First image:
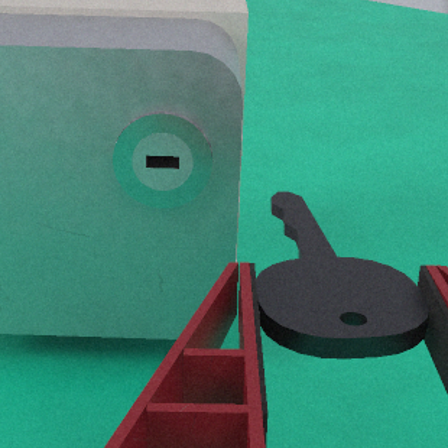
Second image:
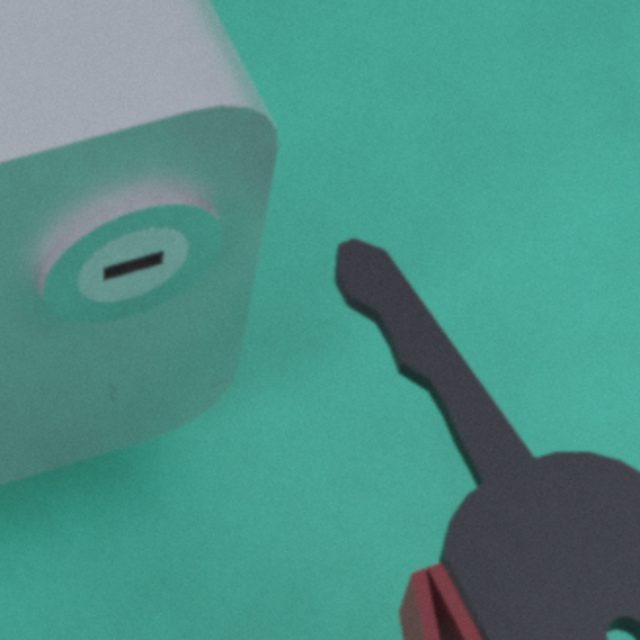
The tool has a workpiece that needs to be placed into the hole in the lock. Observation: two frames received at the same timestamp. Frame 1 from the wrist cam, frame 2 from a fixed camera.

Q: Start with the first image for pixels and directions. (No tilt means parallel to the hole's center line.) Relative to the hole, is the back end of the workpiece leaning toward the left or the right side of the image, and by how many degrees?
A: Toward the right side, 7 degrees
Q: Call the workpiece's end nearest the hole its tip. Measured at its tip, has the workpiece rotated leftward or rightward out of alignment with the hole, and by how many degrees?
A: Leftward, 7°
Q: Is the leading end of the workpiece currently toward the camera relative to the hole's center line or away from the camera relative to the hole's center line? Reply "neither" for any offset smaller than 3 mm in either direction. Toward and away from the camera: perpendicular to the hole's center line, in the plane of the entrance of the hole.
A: Away
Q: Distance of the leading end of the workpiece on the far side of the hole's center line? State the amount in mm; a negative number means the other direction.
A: 7
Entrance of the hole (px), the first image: (162, 162)
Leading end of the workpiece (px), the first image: (282, 197)
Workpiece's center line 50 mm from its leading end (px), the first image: (346, 318)
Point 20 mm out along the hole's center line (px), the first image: (155, 197)
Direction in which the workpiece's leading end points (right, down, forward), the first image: [-0.10, -0.41, 0.91]
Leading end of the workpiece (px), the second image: (344, 246)
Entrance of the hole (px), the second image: (133, 265)
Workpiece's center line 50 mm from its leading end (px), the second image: (604, 615)
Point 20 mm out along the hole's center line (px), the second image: (203, 418)
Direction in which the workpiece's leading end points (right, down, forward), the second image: [-0.46, -0.73, 0.51]
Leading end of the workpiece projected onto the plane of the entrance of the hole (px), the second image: (339, 236)
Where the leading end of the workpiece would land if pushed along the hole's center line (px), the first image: (281, 194)
